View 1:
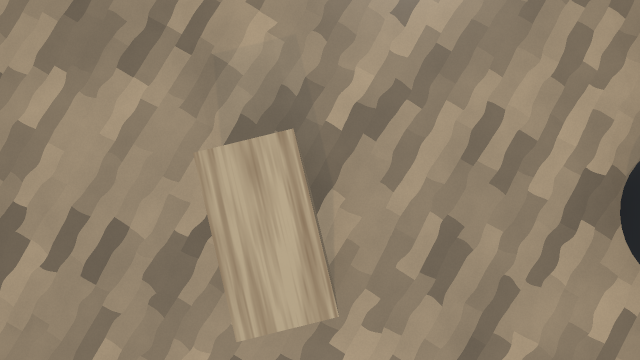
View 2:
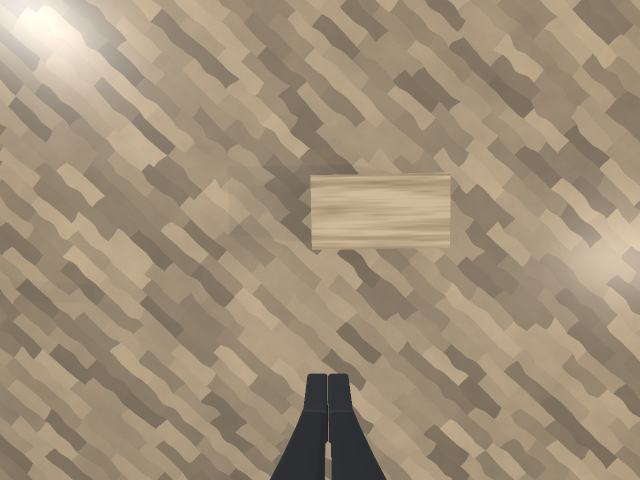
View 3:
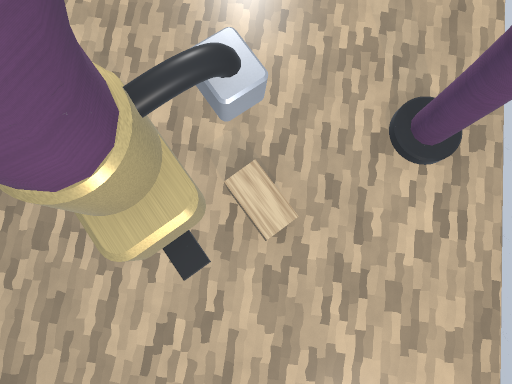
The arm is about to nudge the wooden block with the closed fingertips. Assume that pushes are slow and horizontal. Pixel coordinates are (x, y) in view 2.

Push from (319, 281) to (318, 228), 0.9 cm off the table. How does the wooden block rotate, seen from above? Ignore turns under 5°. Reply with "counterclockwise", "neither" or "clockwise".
clockwise
